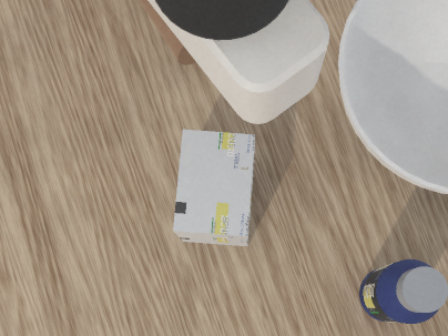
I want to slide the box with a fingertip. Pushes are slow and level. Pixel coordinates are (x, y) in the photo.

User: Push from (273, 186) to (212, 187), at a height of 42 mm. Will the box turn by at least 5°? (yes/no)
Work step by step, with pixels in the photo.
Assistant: In the photo, it goes mostly left.
The center of mass is at (217, 191). Projected to the push's height, it's at (215, 187).
The push's line passes through the center of mass.
Pushing left, through the center of mass, slides it with almost no turn.
Answer: no
